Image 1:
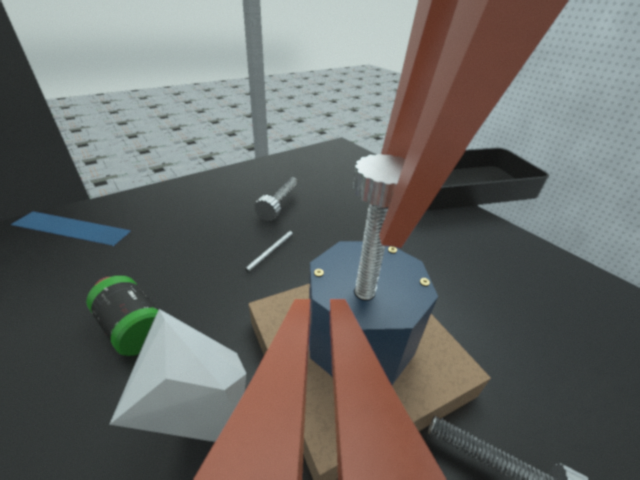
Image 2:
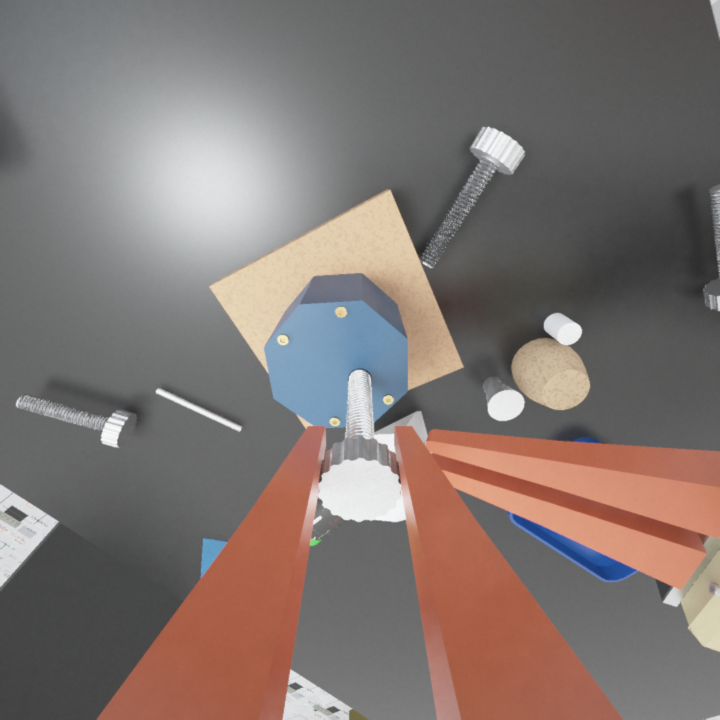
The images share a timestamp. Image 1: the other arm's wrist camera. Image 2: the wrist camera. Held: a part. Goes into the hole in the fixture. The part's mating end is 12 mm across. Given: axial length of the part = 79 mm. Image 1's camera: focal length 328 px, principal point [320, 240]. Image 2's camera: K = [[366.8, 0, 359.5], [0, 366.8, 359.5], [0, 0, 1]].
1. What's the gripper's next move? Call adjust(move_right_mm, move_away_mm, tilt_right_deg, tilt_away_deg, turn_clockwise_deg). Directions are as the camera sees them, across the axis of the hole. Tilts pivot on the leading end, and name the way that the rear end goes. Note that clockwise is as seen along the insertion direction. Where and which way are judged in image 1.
adjust(-0.2, -0.1, 0, 0, 0)

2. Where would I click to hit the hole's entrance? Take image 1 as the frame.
[364, 292]

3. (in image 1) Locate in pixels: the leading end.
[364, 292]

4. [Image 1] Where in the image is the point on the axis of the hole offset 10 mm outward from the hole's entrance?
[366, 280]

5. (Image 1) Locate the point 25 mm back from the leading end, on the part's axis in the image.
[371, 260]

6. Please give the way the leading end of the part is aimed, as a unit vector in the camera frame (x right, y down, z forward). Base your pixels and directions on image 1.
[-0.05, 0.78, 0.62]

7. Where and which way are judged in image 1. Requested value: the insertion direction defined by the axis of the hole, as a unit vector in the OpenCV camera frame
[-0.05, 0.78, 0.62]

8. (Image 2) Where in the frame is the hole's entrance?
[360, 379]

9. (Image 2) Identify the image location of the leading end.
[359, 378]

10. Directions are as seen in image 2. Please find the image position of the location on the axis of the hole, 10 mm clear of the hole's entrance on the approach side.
[359, 388]

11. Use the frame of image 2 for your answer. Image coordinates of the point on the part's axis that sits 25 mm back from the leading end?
[359, 404]

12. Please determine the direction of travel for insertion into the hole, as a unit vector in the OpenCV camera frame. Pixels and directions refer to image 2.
[0.00, -0.44, 0.90]

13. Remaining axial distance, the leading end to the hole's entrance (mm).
0.2 mm

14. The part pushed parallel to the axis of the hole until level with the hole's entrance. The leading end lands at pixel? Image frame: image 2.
[359, 378]

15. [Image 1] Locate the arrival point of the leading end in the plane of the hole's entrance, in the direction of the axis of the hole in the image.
[364, 292]
